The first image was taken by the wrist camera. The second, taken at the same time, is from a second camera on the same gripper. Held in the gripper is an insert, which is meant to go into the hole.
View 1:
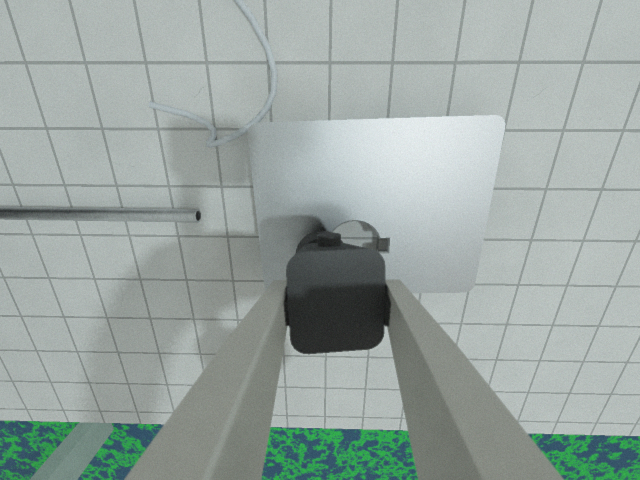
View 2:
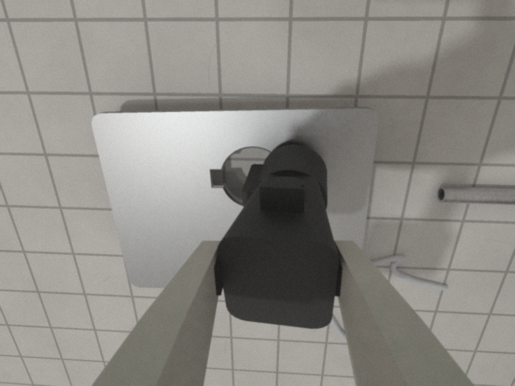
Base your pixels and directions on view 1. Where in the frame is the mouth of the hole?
(353, 246)
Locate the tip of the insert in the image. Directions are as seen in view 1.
(320, 255)
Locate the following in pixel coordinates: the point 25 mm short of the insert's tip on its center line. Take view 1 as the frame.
(324, 267)
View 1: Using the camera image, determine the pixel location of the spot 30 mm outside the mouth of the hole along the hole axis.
(359, 267)
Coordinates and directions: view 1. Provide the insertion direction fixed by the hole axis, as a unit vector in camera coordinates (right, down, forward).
[0.02, -0.35, 0.94]
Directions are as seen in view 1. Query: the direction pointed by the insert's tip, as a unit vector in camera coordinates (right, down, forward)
[-0.08, -0.19, 0.98]
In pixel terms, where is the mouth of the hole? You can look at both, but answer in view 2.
(253, 178)
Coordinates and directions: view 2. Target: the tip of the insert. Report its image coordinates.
(294, 172)
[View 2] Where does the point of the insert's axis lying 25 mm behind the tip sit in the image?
(289, 201)
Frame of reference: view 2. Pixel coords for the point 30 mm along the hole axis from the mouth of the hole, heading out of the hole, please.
(247, 205)
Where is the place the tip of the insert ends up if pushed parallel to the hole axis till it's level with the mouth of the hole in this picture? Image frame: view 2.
(294, 170)
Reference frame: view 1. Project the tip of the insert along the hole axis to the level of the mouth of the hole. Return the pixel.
(321, 253)
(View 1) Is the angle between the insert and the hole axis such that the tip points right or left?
Left
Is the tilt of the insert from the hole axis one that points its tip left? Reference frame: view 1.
Yes
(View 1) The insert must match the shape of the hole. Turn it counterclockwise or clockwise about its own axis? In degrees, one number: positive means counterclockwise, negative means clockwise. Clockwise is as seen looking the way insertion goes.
0
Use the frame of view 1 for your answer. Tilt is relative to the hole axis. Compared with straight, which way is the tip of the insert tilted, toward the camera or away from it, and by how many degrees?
Away from the camera, 9°
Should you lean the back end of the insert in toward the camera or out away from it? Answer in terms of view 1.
away
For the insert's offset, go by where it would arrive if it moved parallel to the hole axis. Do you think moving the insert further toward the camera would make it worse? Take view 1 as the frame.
No
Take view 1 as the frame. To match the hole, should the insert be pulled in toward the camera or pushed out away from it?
Pulled in
